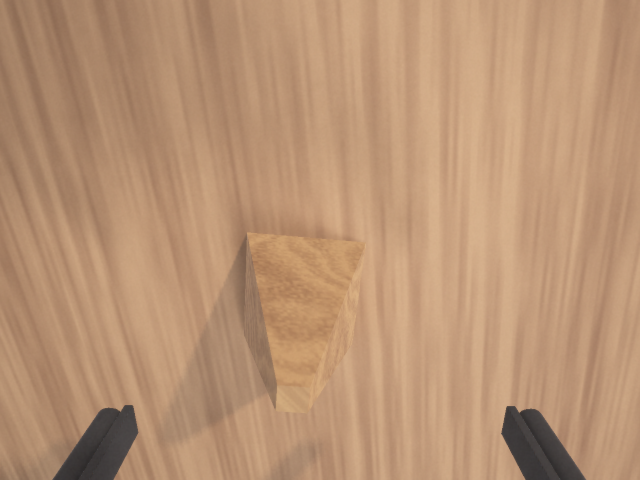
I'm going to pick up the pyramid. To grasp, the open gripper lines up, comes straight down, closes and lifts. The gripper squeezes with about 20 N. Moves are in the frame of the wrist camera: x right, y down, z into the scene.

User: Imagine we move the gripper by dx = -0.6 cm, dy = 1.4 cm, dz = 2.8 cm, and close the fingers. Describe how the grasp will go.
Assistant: The fingers miss it, and close on air.

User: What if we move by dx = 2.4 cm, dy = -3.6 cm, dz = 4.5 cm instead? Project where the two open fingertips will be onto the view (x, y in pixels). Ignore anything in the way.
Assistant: (250, 273) and (511, 273)

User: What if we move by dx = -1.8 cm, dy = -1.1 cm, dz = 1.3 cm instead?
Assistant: (96, 363) and (423, 364)

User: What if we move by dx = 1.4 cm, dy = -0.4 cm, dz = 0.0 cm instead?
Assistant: (187, 404) and (554, 405)
